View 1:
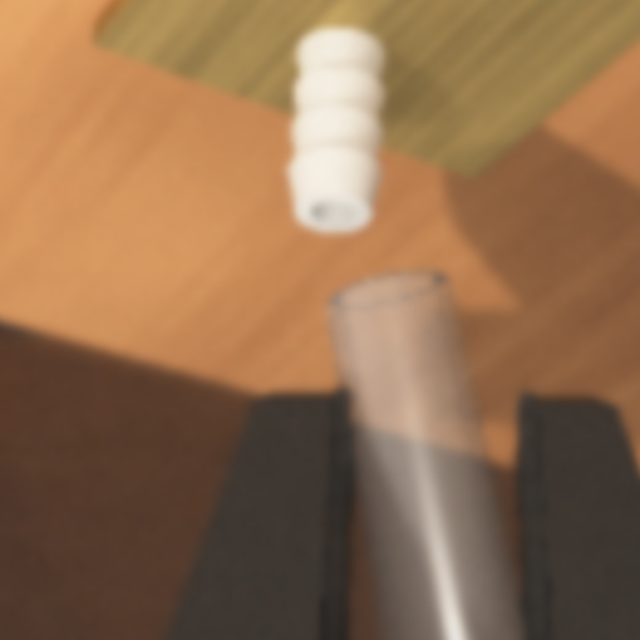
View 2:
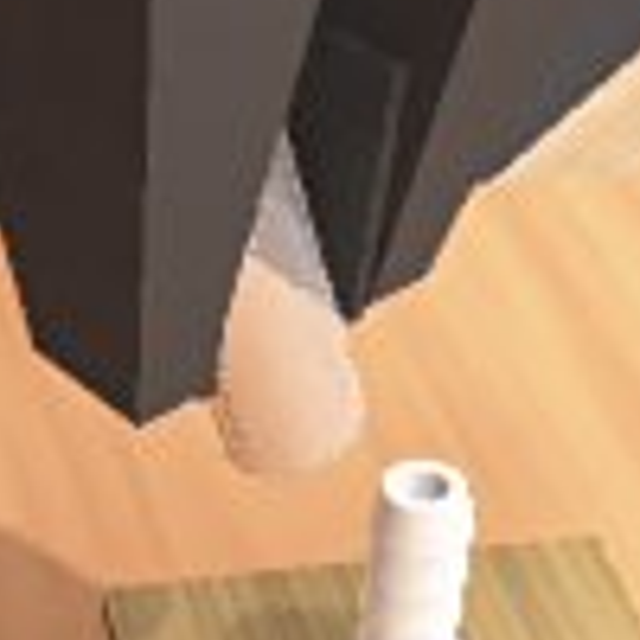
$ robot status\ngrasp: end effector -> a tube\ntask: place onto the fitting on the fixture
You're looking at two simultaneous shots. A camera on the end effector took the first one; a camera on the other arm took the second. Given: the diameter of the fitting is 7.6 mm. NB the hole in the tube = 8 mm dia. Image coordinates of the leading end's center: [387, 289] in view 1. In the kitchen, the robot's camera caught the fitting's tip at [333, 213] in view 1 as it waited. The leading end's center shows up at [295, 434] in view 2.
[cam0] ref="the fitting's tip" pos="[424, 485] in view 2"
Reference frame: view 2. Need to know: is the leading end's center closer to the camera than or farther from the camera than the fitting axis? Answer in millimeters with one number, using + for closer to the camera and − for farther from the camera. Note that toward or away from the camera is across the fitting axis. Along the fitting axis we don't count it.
-2.6
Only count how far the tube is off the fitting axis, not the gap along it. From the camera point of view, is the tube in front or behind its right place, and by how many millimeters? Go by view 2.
Behind, 2.6 mm
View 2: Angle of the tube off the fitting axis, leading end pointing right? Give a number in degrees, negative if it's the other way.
+18.1
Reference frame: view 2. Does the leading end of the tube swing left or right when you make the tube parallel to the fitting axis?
left
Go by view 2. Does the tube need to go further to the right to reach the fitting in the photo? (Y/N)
Y
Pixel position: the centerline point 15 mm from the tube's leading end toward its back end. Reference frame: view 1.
[427, 494]
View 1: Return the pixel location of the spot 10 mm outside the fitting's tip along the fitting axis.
[327, 338]
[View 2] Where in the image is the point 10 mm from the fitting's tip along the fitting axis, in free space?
[439, 365]
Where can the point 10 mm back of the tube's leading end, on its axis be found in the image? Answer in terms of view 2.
[259, 316]
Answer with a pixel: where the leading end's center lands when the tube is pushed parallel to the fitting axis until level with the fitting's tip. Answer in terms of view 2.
[294, 453]
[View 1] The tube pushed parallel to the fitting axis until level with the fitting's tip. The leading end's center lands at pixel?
[387, 269]
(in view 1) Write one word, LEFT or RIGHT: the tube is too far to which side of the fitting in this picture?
RIGHT
